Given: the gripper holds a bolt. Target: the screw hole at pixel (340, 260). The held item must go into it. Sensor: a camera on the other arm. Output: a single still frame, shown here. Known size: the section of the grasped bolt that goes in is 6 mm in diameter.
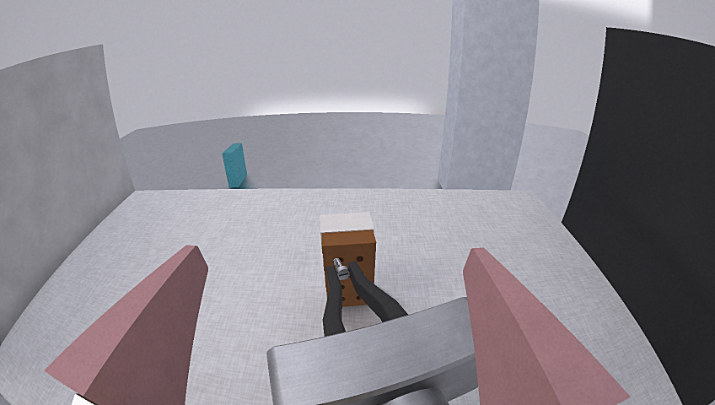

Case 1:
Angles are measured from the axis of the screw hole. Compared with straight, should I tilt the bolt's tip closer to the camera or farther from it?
Closer to the camera.

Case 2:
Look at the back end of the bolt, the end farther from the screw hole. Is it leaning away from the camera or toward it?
Toward it

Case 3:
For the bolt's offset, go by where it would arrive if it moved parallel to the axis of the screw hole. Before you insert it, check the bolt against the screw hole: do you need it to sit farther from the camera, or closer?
Farther

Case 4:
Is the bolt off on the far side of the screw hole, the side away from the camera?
No

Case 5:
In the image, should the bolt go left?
No

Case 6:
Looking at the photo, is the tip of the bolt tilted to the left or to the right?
To the left.
